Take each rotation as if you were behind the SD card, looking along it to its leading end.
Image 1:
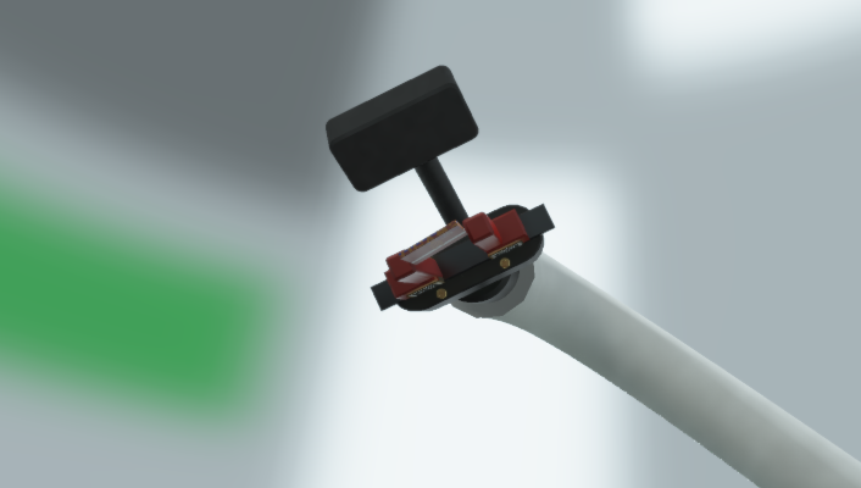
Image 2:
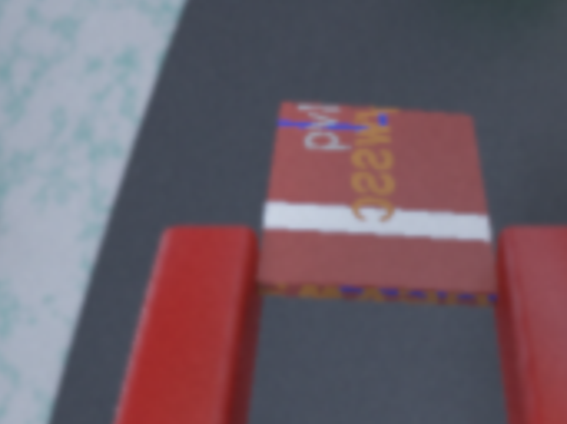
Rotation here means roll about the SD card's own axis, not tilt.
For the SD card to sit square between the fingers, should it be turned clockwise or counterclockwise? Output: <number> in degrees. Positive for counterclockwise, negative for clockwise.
5
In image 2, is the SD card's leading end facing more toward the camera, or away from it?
Away
